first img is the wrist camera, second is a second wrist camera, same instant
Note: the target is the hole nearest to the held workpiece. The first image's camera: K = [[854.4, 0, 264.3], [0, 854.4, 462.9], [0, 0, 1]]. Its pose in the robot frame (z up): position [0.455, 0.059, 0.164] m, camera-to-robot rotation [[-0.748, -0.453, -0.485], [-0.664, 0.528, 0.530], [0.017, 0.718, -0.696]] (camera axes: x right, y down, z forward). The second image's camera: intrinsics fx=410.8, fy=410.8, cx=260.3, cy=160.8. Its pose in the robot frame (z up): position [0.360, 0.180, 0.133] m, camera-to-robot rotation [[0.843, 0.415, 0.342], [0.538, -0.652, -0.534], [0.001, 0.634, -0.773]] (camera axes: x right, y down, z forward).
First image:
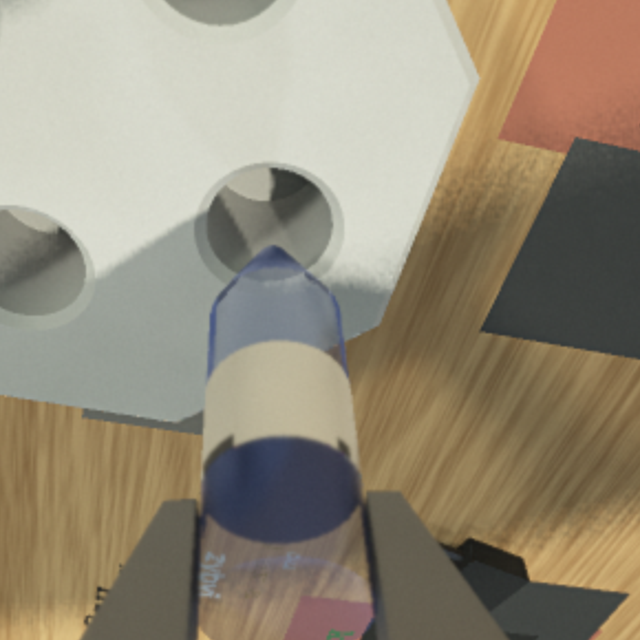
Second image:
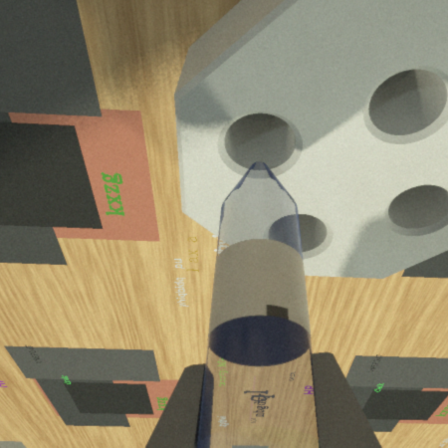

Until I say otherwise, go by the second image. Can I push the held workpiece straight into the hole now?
Yes. It's lined up and straight, so push it straight in.
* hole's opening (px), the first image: [269, 233]
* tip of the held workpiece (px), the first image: [272, 258]
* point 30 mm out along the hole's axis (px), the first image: [273, 341]
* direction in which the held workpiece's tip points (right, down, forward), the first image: [-0.01, -0.72, 0.69]
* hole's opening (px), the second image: [260, 147]
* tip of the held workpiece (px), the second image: [259, 168]
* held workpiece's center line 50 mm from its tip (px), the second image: [259, 333]
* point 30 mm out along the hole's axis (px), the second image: [260, 220]
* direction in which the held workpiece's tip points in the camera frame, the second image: [0.00, -0.63, 0.77]
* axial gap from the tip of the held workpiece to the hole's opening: 9 mm
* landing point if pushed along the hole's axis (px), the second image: [259, 149]
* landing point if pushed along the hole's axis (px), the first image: [271, 229]
